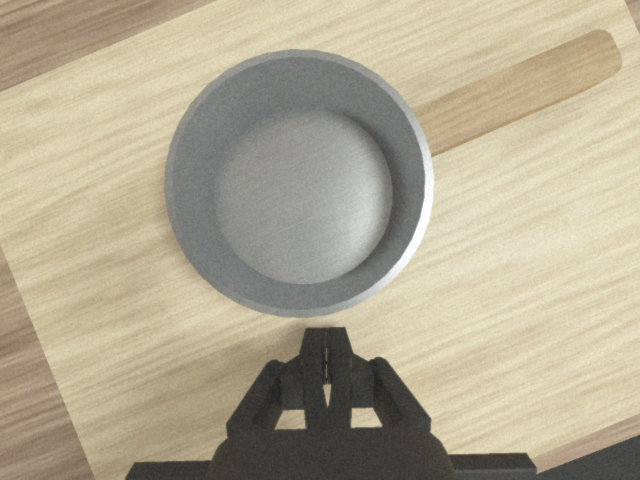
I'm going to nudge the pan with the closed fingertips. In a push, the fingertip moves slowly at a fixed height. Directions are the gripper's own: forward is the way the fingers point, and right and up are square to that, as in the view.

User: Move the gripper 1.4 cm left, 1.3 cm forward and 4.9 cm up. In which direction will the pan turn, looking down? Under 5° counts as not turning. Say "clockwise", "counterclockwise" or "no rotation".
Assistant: clockwise

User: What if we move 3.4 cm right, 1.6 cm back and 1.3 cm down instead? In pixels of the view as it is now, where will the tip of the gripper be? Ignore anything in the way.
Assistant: (398, 383)

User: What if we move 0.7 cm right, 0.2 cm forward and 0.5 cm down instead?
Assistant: (339, 346)
